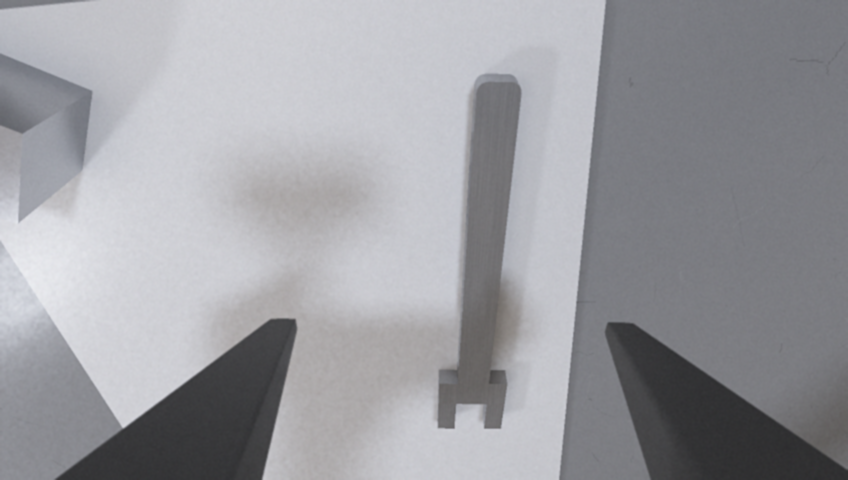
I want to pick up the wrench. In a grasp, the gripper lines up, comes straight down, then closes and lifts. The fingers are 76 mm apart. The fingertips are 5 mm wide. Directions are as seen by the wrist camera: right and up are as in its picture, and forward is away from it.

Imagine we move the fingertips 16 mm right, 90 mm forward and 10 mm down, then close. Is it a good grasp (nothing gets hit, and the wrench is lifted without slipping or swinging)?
No.

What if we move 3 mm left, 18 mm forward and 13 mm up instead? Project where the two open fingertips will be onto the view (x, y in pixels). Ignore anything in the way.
(302, 268) and (574, 271)

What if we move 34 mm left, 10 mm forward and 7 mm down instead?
(180, 345) and (466, 348)

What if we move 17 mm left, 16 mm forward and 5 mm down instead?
(248, 332) and (522, 336)

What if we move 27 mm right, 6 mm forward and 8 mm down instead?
(405, 349) and (700, 352)

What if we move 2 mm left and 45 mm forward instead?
(322, 302) and (551, 304)
